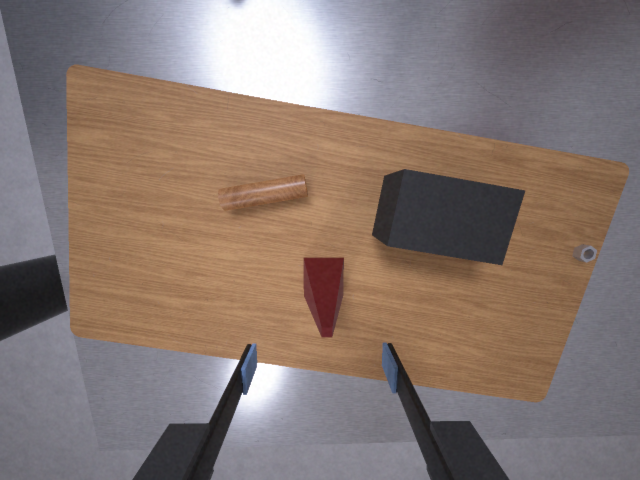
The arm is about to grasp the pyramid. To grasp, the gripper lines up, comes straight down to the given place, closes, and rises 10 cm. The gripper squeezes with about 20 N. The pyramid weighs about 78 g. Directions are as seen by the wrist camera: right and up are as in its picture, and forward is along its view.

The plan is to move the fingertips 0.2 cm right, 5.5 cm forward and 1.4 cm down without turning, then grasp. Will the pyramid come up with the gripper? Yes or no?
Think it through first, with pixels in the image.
Open fingertips: [278, 338] and [366, 337]
Their height above the table: 8.6 cm
Way in: clear.
Between the pads: nothing. They close 0.5 cm to the side of it.
Answer: No

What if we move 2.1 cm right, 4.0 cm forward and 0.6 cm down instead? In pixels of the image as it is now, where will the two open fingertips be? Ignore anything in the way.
[301, 335] and [396, 335]

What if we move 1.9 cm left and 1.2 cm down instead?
[221, 376] and [346, 375]

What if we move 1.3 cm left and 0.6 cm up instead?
[232, 343] and [357, 342]
